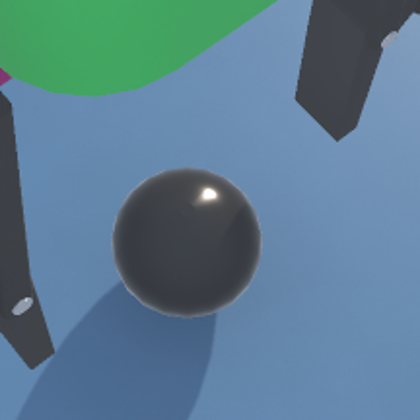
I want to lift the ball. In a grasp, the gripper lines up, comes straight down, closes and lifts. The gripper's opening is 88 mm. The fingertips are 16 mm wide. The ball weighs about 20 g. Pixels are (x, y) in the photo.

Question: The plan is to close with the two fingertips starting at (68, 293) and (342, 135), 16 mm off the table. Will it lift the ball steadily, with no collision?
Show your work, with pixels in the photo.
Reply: Way in: clear.
The fingers overlap it by 23 mm from their tips.
Width at the pads: 39 mm
Once gripped, the pads press on it head-on.
Weight: about 20 g
Center of mass: (186, 242), 6 mm horizontally from the middle of where it's gripped
The pads can hold that.
Answer: Yes.
